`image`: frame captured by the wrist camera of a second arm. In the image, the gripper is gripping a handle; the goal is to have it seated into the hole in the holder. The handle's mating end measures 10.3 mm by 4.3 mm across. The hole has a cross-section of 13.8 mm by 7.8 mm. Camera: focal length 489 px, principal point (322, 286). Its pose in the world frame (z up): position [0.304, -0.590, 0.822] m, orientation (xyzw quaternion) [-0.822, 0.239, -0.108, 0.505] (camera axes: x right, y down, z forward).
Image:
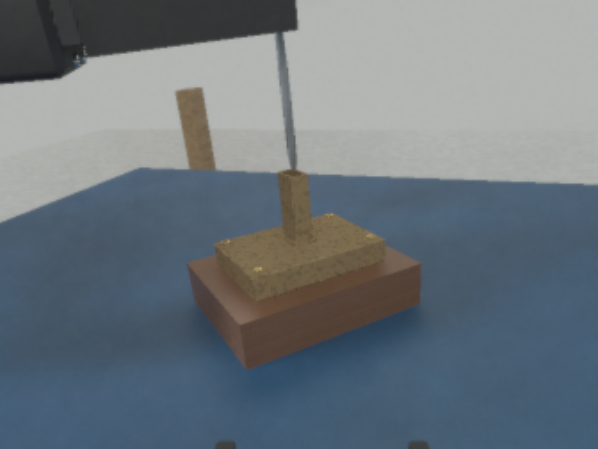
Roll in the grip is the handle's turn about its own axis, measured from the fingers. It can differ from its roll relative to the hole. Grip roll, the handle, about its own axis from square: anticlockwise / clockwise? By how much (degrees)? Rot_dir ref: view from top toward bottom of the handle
Can't tell exactly from this view: probably between 23.0 deg clockwise and 20.0 deg anticlockwise. A closer look or another angle would help.

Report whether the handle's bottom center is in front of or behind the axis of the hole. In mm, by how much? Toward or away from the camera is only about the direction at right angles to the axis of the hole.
Can't tell exactly from this view: probably between 10.0 mm in front and 6.0 mm behind. I'd look again from closer, or from another side.

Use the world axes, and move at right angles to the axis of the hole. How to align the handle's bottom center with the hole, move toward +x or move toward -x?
-x

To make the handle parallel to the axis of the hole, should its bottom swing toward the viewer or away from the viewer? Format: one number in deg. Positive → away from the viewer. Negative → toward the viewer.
-16.5

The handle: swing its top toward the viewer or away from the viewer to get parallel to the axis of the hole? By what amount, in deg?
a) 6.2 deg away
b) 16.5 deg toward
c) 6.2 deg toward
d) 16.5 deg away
d

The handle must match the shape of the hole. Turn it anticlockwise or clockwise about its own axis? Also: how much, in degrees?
Can't tell exactly from this view: somewhere between 10.0 deg clockwise and 33.0 deg anticlockwise. A closer look or another angle would help.

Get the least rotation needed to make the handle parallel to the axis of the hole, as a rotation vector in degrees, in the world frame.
[-14, 8, 0]

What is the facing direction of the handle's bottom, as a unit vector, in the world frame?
[0.14, 0.25, -0.96]

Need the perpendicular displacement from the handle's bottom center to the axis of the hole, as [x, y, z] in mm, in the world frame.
[-1.8, -1.7, 0.0]

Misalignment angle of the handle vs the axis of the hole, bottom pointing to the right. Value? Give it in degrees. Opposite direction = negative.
+0.9

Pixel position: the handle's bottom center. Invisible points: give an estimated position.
(293, 166)

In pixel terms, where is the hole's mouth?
(292, 172)

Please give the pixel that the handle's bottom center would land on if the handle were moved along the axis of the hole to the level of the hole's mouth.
(293, 171)
